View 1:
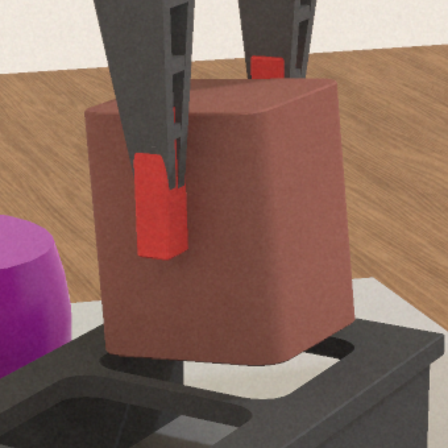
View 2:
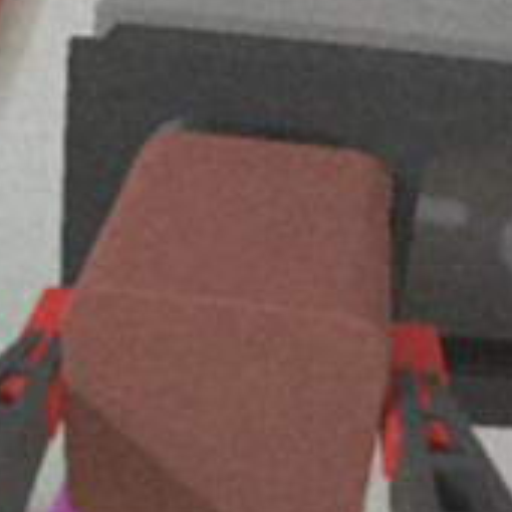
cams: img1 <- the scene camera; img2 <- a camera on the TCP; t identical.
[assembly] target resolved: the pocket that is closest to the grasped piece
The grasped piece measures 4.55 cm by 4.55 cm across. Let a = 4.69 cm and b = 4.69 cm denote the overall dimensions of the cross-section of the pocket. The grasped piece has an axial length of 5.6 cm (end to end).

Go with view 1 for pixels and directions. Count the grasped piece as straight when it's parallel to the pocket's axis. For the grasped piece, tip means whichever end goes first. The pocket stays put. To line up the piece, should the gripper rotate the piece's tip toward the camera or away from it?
Rotate the tip 4.3° away from the camera.
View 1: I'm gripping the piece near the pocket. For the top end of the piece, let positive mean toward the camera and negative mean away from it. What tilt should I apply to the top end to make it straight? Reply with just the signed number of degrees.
4.3
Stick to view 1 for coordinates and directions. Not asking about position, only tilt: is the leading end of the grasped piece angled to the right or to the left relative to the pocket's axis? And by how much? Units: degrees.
5.2° right
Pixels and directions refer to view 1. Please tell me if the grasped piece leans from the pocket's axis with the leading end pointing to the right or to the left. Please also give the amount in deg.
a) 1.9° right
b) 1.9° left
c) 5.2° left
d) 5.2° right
d
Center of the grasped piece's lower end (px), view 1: x=231, y=335
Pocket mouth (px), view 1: x=227, y=353
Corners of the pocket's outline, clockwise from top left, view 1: x=86, y=364, x=185, y=309, x=365, y=343, x=274, y=403
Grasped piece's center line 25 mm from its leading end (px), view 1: x=222, y=229
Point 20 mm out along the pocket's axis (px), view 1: x=228, y=270
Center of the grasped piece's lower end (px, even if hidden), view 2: x=256, y=251
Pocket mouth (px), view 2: x=262, y=245
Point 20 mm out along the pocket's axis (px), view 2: x=255, y=288
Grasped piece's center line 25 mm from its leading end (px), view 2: x=241, y=322
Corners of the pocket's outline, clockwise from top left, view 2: x=148, y=114, x=400, y=141, x=368, y=366, x=135, y=340
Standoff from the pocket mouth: 4.1 mm
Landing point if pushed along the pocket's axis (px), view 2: x=257, y=243
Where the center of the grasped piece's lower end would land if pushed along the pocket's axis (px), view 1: x=231, y=352
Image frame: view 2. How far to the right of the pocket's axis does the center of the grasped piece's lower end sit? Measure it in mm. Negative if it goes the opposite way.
-1.1
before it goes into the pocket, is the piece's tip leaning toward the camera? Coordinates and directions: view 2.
yes
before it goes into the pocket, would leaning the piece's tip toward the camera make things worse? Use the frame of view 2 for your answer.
yes
